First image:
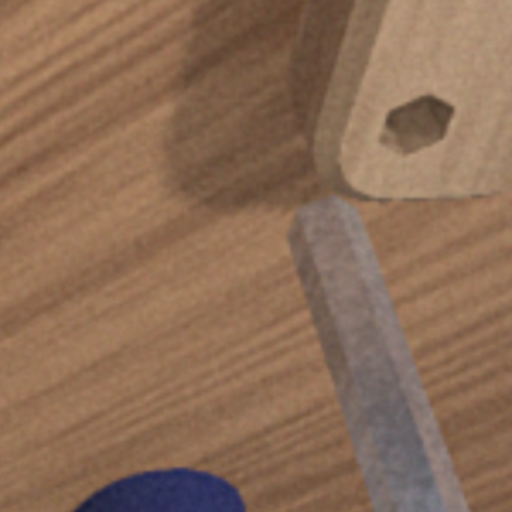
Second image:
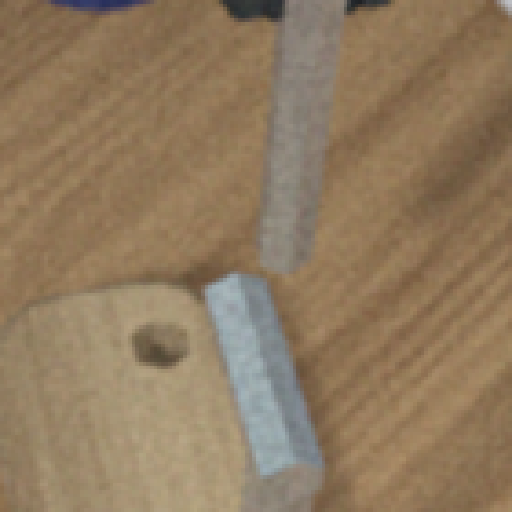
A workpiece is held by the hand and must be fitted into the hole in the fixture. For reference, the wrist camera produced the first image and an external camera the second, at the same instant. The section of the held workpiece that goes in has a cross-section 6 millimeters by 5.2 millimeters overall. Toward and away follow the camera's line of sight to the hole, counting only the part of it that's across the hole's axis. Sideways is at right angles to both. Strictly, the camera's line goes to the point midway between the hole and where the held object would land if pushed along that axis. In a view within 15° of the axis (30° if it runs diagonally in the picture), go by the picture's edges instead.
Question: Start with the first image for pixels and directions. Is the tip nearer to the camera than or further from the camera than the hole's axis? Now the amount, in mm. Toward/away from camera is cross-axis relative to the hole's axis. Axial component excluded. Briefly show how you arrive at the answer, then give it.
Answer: The first image: tip at [320, 220], hole at [416, 125]
The second image: tip at [283, 254], hole at [160, 344]
Let g be the gap along the axis, d the offset away from the first image's camera, and s the offset to the right in the first image
s ≈ -9.7 mm
In the first image it looks 3.6 mm out along the axis: 0.67 g + 0.74 d + 0.03 s = 3.6
In the second image it looks 12.0 mm across the axis (right is positive): -0.71 d - 0.7 s = 12.0
Solving: g = 13.9 mm, d = -7.3 mm
=> 7.3 mm nearer

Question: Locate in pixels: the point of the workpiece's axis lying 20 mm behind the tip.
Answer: [379, 389]

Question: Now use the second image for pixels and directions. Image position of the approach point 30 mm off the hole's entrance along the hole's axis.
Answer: [168, 157]

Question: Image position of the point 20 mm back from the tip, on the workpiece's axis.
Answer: [298, 120]

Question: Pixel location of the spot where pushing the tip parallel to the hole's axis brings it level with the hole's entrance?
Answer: [274, 335]

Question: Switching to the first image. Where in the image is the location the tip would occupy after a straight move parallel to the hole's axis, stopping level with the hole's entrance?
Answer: [285, 120]
